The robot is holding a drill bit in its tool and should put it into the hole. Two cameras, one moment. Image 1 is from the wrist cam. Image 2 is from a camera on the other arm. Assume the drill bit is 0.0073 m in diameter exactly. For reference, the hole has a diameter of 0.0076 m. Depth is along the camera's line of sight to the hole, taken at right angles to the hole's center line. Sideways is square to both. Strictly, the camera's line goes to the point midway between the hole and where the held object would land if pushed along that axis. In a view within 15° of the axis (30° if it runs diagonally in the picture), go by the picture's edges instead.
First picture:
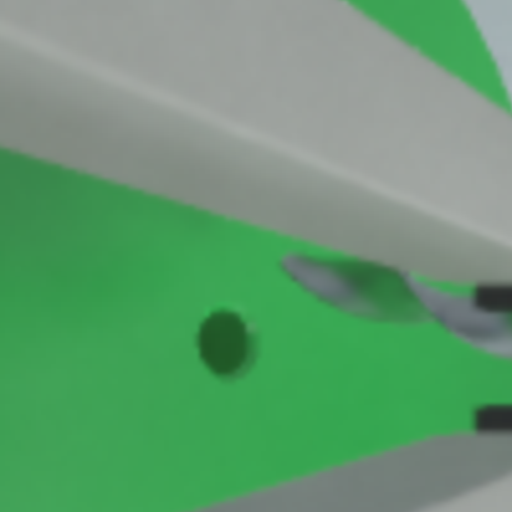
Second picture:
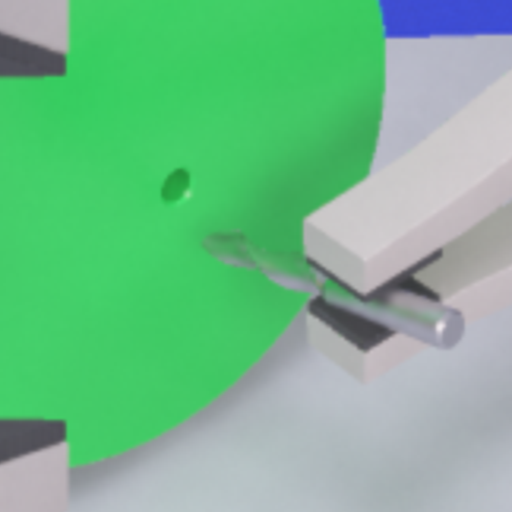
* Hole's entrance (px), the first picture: (229, 341)
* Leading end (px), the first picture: (303, 269)
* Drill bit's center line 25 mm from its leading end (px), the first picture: (491, 319)
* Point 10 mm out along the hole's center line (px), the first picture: (303, 341)
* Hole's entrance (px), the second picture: (178, 187)
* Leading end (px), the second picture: (214, 239)
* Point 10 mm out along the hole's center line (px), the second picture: (209, 208)
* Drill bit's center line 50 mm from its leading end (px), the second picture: (389, 306)
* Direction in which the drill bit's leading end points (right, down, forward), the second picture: [-0.68, -0.24, 0.70]
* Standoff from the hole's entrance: 10.3 mm
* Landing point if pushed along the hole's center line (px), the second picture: (183, 218)
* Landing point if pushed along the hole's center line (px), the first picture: (227, 270)

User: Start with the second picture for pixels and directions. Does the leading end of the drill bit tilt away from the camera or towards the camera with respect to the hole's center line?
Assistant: Away

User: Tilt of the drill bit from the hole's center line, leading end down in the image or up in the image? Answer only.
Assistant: Down

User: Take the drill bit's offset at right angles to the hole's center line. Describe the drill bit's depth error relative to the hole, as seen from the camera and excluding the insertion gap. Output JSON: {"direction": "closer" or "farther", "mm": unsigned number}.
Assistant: {"direction": "farther", "mm": 6.6}

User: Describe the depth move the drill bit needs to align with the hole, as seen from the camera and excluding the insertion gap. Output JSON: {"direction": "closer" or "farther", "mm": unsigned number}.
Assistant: {"direction": "closer", "mm": 6.6}

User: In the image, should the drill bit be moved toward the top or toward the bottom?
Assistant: Top
